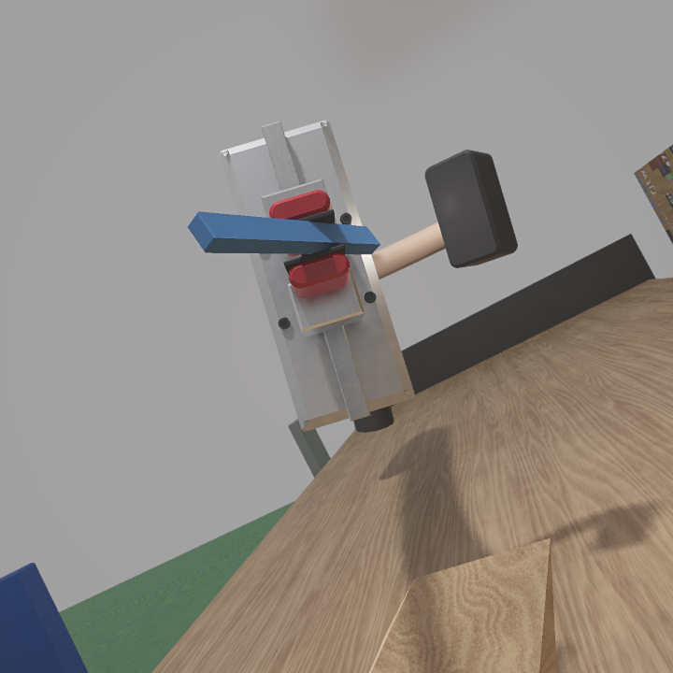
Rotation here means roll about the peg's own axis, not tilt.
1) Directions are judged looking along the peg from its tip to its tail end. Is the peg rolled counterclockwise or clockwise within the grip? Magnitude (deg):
counterclockwise, 22.0°
